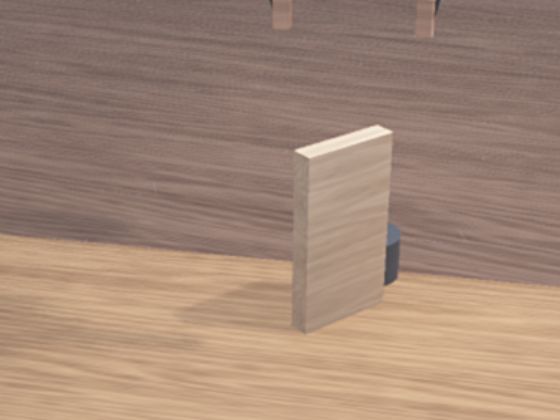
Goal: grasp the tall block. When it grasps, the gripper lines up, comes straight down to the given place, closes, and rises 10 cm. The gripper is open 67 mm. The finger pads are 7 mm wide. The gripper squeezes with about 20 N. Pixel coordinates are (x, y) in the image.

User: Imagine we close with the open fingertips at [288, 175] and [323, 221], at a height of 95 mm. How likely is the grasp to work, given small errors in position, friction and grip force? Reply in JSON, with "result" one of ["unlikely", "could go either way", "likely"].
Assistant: {"result": "could go either way"}
